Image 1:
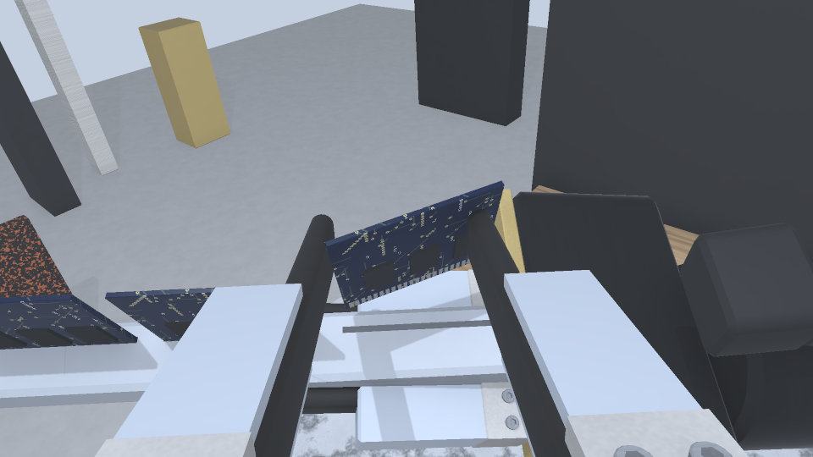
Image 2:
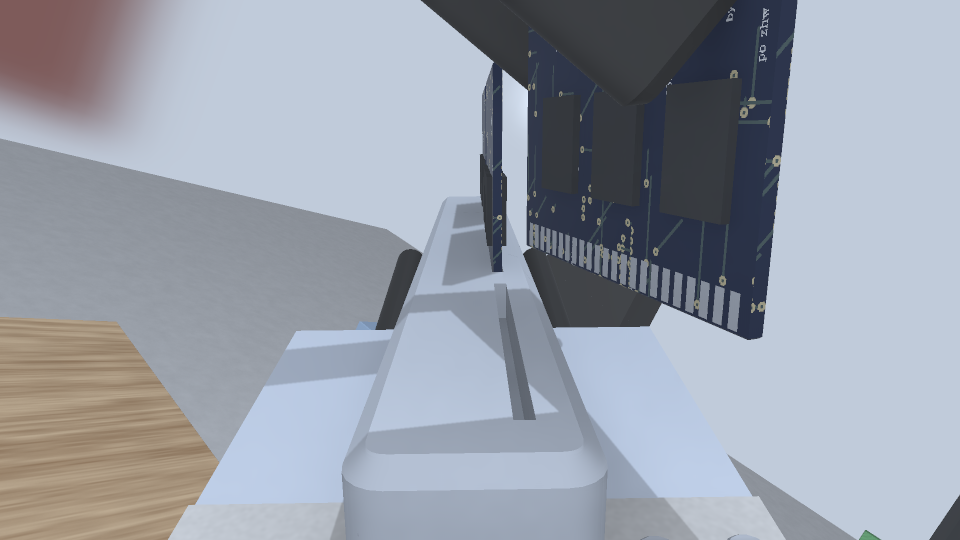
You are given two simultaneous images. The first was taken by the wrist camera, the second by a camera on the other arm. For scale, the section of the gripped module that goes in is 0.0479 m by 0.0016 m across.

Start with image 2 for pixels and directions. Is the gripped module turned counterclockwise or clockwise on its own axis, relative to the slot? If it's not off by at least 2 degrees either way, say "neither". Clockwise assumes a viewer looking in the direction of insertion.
Counterclockwise

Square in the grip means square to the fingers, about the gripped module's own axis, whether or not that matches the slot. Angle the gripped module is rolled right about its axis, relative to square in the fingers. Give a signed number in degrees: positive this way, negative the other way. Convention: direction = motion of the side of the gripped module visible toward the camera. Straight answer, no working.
19.2

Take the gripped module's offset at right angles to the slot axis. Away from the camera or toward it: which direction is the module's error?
Away from the camera.
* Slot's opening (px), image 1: (418, 326)
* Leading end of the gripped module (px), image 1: (416, 280)
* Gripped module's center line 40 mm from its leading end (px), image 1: (417, 216)
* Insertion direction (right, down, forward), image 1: [0.01, 0.50, 0.87]
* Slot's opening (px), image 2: (508, 331)
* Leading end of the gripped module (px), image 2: (610, 279)
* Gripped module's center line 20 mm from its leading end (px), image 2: (617, 114)
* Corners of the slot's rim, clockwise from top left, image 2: (493, 283), (506, 283), (536, 419), (513, 419)
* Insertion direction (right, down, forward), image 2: [0.01, 0.97, 0.23]
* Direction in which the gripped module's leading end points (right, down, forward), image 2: [0.01, 0.97, 0.23]
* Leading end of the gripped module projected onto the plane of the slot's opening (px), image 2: (608, 330)
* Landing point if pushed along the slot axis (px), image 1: (416, 289)

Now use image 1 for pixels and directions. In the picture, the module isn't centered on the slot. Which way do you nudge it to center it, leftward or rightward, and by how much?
Rightward, 0.8 mm
